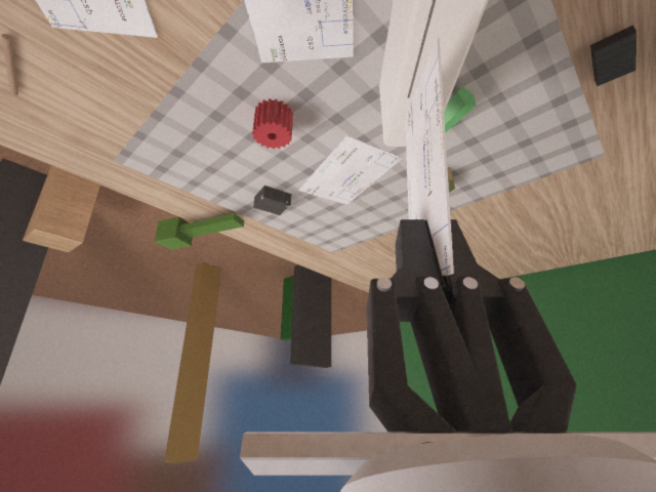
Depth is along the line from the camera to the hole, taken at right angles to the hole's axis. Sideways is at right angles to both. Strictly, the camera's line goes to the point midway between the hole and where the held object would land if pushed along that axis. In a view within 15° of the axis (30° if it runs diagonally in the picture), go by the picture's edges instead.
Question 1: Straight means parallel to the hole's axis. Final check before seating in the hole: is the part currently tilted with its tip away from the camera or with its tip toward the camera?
It is tilted with its tip 12° toward the camera.

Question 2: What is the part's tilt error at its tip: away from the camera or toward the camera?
The tip is off by 12° toward the camera.

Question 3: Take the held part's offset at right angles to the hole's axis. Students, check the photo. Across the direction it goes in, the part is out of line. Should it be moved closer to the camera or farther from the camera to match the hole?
Closer

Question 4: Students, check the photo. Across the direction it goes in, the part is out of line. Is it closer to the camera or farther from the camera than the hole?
Farther

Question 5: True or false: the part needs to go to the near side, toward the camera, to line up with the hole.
True

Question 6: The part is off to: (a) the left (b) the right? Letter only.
a

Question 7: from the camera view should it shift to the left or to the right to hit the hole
to the right

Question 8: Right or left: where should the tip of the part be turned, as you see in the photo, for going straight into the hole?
left

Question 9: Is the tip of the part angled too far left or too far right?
Too far right

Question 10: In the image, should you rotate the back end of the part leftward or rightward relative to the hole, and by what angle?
Rightward, 5°
